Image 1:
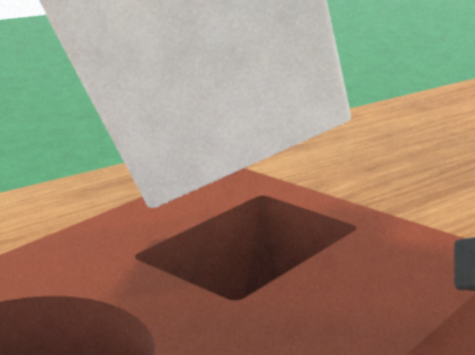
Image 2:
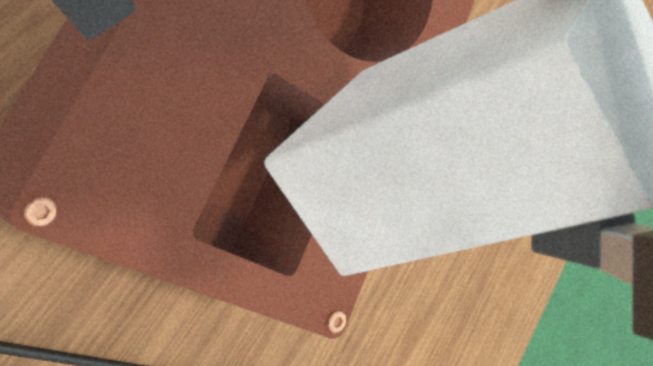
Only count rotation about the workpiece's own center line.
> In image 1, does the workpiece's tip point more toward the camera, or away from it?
away
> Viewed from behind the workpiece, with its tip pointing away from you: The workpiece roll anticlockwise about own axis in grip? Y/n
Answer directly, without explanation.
yes
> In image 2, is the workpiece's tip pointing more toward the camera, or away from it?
away
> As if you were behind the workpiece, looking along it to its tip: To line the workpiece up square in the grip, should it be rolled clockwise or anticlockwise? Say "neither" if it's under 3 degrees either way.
clockwise
